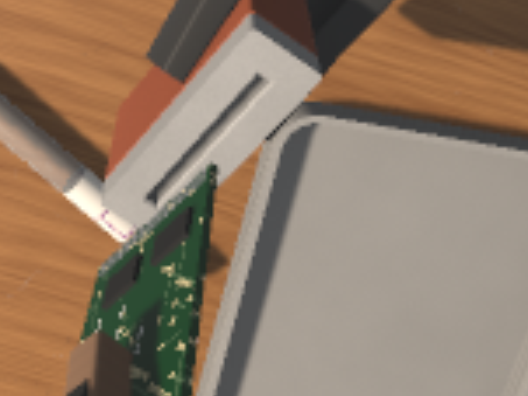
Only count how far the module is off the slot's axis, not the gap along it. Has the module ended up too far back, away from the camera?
Yes
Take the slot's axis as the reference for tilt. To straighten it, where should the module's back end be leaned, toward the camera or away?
It should be leaned toward the camera.
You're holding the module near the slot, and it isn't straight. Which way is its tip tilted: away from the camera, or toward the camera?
toward
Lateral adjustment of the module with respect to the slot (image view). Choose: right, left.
Right
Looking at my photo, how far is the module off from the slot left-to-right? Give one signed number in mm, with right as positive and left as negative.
-8.1 mm
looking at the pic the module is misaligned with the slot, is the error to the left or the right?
to the left
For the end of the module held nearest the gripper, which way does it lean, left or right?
left
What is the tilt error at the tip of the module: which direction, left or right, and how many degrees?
Right, 4°
